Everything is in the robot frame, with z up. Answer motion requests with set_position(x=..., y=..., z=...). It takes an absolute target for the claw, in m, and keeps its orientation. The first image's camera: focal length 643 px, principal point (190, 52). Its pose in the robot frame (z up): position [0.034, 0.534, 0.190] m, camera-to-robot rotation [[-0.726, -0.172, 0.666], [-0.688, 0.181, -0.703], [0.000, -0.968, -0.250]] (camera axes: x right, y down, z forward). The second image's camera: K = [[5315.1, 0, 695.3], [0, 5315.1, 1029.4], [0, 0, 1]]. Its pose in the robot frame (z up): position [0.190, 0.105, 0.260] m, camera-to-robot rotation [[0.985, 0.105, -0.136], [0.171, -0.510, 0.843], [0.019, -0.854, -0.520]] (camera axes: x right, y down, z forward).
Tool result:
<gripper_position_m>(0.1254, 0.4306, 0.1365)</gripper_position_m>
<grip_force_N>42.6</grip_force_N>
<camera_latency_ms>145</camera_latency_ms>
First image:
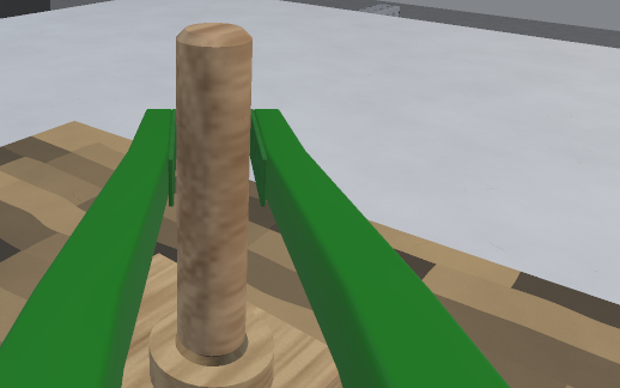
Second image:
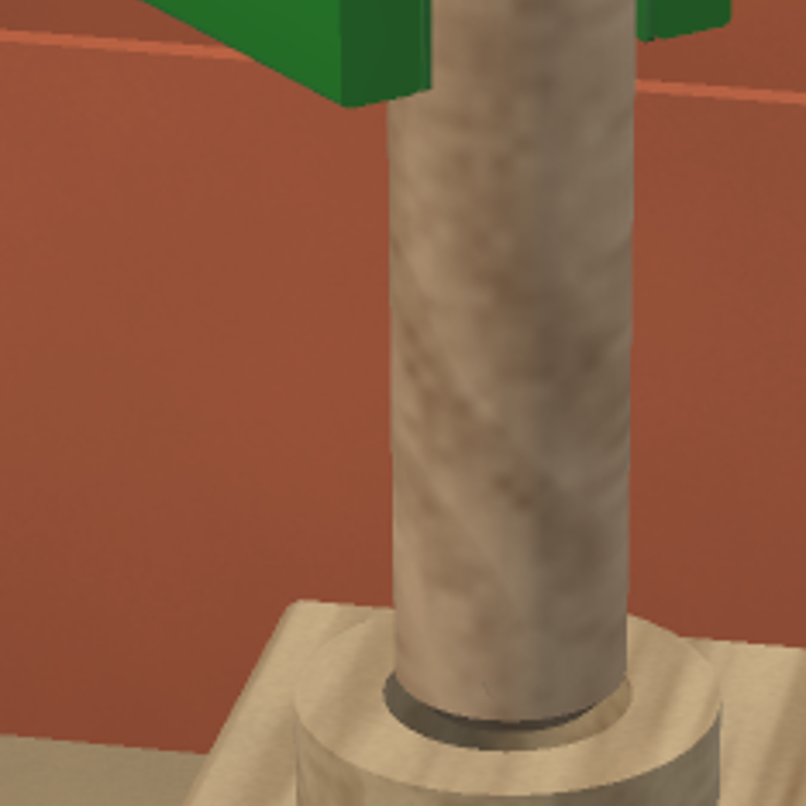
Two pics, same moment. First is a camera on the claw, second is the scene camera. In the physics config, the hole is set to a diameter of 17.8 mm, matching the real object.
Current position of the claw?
(0.1254, 0.4306, 0.1365)

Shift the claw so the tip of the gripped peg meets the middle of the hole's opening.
set_position(x=0.1252, y=0.4307, z=0.1363)
